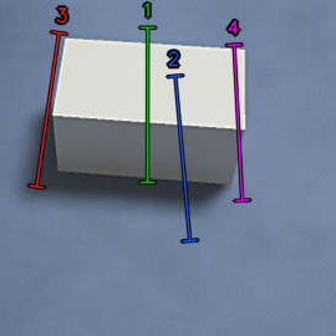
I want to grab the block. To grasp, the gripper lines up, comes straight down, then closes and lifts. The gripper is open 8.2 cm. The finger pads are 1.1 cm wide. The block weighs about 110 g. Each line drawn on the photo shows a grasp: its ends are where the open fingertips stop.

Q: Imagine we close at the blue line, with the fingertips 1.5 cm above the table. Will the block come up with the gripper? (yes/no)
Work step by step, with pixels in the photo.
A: Open fingertips: (189, 240) and (175, 76)
Way in: clear.
The fingers overlap it by 2.5 cm from their tips.
Width at the pads: 4.3 cm
Once gripped, the pads press on it about 15° from head-on.
Weight: about 110 g
Center of mass: (148, 111), 1.3 cm horizontally from the middle of where it's gripped
The pads can hold that.
Answer: yes
